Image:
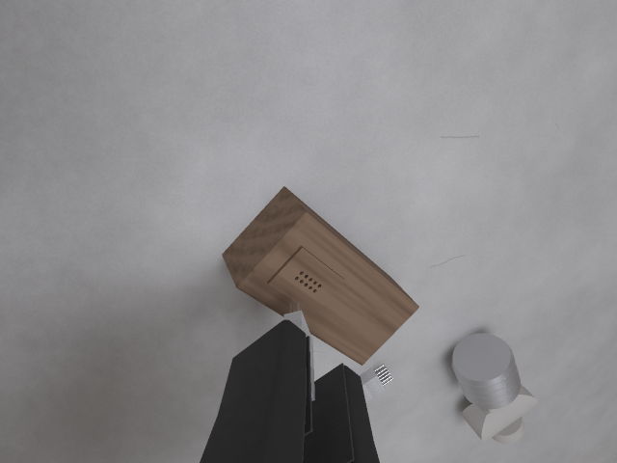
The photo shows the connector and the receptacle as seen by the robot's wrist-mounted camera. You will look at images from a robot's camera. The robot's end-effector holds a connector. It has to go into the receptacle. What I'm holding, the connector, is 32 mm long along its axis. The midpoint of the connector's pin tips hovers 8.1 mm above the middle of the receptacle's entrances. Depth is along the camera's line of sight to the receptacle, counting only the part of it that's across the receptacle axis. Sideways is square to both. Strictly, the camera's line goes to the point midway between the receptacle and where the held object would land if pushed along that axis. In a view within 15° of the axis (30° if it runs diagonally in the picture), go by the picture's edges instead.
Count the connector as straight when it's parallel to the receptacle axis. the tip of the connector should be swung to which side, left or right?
left

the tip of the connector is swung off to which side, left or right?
right

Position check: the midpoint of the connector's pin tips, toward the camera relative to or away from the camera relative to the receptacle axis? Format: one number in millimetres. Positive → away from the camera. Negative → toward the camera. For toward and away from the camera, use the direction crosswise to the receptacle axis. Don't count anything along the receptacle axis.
3.2

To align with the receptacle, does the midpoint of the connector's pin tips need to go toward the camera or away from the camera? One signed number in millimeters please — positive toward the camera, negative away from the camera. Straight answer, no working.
3.2

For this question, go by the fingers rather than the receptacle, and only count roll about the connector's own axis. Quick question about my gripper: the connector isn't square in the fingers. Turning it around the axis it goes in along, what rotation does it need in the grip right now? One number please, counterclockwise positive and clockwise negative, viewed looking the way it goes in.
27°

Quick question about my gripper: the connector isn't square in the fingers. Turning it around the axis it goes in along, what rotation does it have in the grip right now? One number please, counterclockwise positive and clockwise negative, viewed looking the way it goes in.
-27°

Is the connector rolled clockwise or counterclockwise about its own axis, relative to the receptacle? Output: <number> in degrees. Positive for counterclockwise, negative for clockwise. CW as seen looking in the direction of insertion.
-27

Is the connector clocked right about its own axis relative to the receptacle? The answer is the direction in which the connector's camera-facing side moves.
Yes

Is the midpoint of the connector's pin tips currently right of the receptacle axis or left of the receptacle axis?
Left

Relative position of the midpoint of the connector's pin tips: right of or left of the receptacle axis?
Left
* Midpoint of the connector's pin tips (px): (298, 315)
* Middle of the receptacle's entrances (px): (308, 282)
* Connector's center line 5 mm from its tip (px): (298, 324)
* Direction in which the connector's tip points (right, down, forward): [-0.02, -0.50, 0.86]
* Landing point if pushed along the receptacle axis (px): (290, 301)
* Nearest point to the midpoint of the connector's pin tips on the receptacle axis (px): (316, 294)
